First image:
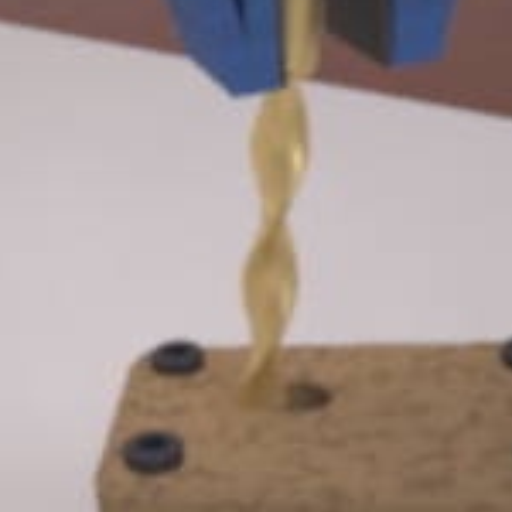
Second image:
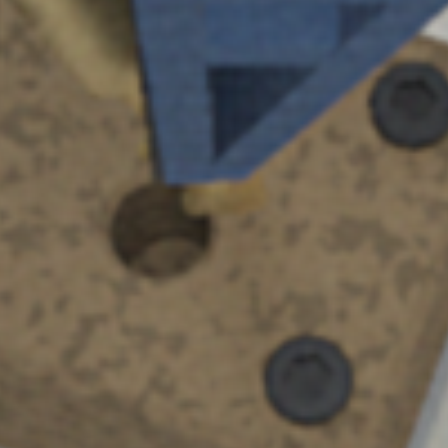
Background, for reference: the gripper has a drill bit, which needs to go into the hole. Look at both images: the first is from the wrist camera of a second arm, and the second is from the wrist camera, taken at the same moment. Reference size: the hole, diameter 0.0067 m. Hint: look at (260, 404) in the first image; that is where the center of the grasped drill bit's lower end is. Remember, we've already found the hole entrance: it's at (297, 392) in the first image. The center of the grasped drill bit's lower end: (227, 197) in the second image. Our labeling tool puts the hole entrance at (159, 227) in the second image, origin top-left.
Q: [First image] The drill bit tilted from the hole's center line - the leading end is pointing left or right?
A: Left
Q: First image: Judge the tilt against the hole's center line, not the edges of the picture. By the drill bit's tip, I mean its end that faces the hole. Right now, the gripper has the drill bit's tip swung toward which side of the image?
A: Left
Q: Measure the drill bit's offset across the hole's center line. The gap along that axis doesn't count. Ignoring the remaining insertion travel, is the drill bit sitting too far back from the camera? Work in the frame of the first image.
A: No.
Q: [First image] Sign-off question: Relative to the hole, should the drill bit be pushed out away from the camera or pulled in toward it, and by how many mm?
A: Out away from the camera, 3 mm
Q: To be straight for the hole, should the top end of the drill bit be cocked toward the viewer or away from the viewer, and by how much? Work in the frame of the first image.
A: Toward the viewer, 4°
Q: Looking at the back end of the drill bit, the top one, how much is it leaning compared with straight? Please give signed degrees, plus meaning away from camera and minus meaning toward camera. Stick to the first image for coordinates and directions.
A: +4°
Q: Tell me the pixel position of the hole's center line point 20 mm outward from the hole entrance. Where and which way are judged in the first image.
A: (288, 204)
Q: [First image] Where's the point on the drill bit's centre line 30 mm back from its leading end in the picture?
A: (282, 101)
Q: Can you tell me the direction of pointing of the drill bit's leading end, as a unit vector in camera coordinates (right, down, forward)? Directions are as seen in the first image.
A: [0.00, 0.94, 0.35]
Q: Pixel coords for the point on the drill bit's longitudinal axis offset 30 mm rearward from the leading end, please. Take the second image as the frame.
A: (127, 65)
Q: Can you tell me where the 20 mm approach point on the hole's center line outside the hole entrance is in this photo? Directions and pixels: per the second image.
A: (136, 133)
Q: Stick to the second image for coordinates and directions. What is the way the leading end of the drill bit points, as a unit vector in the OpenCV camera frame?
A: [0.17, 0.20, 0.97]
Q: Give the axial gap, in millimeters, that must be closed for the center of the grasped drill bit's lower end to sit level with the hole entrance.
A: 1 mm
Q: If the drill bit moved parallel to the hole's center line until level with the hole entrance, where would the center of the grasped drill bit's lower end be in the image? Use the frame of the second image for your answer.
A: (227, 199)
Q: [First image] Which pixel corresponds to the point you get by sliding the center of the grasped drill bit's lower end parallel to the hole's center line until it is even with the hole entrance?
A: (260, 408)
